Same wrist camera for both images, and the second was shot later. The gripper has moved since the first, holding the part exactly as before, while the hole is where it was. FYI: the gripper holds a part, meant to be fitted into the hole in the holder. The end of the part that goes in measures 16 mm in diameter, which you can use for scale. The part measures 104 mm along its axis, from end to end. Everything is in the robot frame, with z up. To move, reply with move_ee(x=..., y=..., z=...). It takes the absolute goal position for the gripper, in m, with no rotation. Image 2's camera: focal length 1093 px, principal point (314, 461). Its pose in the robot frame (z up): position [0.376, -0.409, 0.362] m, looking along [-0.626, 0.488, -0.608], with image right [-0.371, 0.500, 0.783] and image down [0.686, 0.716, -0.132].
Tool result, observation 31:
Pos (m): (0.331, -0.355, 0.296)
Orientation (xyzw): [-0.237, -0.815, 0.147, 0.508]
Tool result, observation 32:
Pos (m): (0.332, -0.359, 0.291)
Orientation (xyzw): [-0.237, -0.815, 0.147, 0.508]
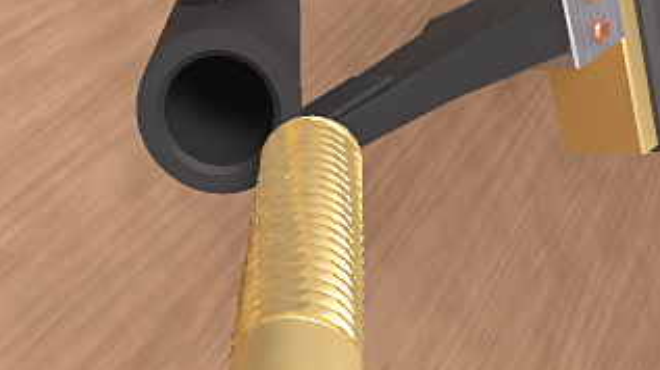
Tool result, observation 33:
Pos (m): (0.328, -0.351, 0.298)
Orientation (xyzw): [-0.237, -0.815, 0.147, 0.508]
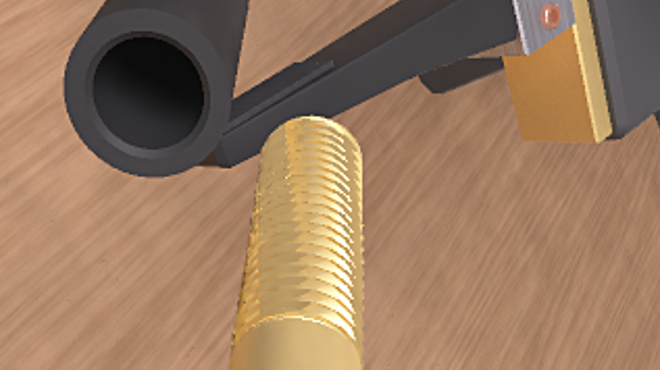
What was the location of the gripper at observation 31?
(0.331, -0.355, 0.296)
